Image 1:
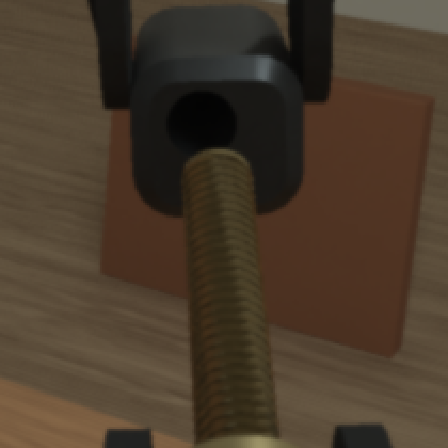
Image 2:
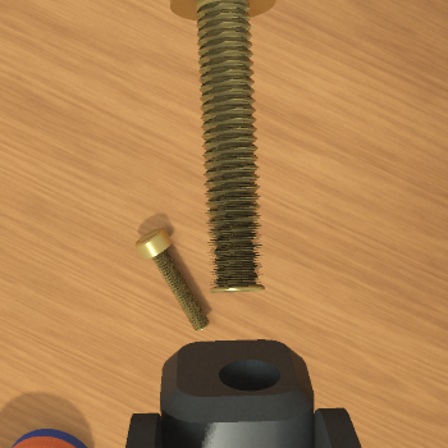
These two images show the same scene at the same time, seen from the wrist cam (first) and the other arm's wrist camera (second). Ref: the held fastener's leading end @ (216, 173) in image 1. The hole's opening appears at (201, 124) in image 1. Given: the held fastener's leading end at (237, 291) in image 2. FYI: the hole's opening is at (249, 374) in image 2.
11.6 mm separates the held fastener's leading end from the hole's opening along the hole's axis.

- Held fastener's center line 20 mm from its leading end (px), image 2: (230, 148)
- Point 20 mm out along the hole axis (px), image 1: (206, 181)
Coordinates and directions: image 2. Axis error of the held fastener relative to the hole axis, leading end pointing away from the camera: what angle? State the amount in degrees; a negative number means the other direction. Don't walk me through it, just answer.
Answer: -23
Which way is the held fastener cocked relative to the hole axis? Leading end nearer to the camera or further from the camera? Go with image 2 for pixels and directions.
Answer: Nearer
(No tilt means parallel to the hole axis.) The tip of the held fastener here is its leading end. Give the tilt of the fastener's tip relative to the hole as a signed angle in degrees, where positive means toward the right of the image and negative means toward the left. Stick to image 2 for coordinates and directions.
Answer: +2°
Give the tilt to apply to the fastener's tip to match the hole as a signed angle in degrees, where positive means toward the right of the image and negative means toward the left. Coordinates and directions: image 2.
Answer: -2°
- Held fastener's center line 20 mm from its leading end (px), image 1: (227, 308)
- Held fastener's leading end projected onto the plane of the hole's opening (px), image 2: (239, 367)
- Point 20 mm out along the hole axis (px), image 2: (246, 238)
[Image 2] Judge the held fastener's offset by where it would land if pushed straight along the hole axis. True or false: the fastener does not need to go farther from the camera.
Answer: True
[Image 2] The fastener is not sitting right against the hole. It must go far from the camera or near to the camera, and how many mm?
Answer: Near to the camera, by 2.1 mm.
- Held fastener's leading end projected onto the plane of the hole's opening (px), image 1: (213, 141)
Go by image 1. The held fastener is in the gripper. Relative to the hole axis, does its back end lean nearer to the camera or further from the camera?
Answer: Further
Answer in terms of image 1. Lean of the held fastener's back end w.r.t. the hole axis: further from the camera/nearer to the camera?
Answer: Further
